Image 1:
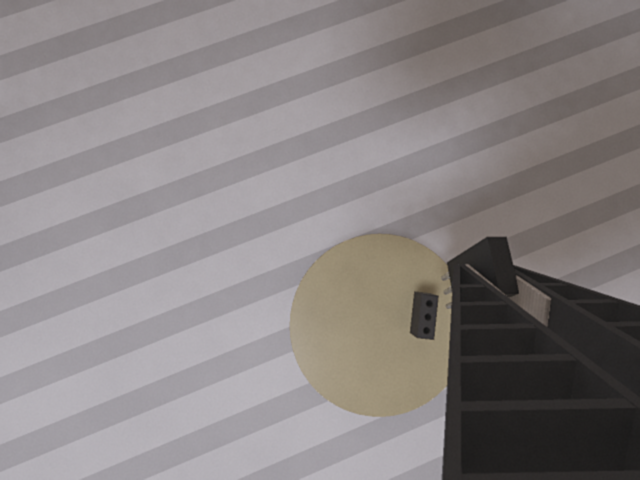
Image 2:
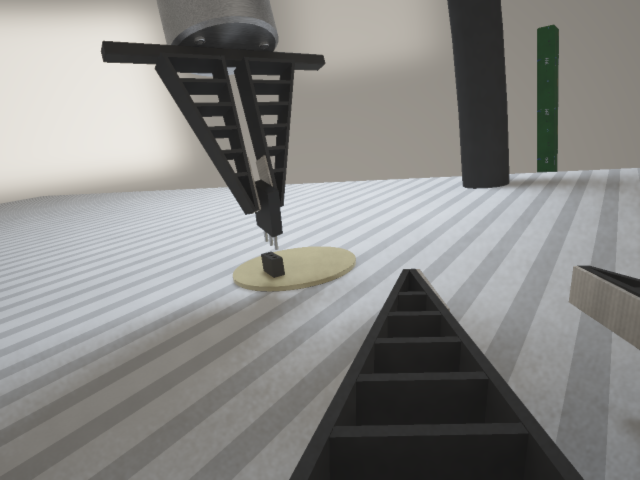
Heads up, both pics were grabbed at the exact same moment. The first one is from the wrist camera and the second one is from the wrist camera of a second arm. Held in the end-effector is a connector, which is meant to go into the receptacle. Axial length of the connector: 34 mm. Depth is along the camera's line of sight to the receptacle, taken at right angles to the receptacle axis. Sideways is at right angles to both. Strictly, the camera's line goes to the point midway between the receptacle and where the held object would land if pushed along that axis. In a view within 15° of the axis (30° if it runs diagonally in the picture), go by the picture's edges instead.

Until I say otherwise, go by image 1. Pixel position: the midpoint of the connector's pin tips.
(445,292)

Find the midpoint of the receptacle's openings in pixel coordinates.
(428,317)

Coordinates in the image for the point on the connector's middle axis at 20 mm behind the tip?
(475,277)

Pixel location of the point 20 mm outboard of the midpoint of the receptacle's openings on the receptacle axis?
(448,327)

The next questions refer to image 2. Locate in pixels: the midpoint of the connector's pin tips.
(271,244)

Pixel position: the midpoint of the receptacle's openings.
(271,255)

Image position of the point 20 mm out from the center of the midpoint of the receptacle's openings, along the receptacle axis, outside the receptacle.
(265,220)

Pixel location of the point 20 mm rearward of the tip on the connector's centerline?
(267,211)

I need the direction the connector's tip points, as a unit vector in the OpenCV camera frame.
[0.04, 0.84, 0.54]

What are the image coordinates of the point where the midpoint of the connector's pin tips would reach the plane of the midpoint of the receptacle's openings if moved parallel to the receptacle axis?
(274,260)

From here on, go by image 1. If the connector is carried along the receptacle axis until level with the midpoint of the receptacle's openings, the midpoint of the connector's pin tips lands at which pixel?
(437,289)

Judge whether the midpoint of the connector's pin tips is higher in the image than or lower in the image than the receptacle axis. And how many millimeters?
10.8 mm higher

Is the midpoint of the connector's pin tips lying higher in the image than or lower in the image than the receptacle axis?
higher

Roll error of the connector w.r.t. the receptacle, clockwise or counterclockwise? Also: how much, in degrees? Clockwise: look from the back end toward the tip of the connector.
8° counterclockwise

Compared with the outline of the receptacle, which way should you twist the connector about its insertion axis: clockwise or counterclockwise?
Twist it clockwise.

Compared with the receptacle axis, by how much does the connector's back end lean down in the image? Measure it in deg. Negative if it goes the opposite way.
-19

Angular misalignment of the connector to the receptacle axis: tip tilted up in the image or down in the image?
down

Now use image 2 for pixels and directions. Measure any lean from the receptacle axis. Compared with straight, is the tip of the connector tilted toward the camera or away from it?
The tip is tilted 19° away from the camera.

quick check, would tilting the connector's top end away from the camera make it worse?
no
